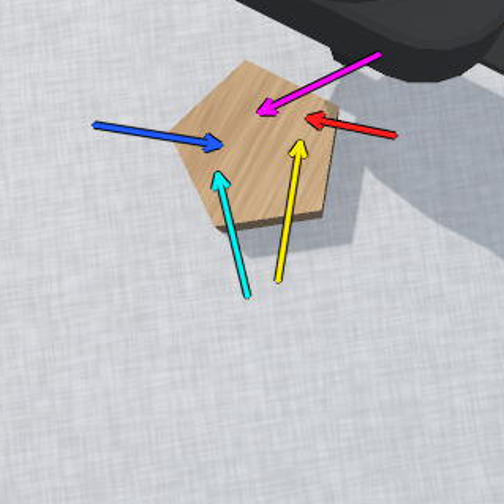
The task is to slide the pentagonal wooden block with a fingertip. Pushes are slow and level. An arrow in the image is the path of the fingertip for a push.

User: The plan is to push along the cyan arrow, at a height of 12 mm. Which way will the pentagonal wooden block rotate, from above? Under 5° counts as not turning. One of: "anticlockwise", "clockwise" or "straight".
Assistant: clockwise
